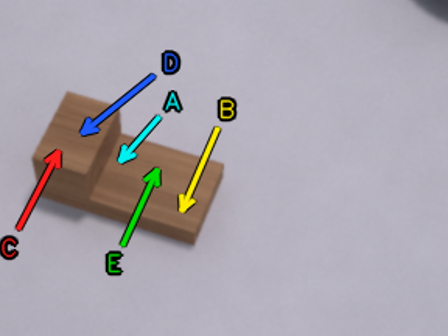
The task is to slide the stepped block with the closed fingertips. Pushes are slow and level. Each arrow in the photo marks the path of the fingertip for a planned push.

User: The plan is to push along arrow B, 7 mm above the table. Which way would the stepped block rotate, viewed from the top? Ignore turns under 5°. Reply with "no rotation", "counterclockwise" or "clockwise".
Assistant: clockwise
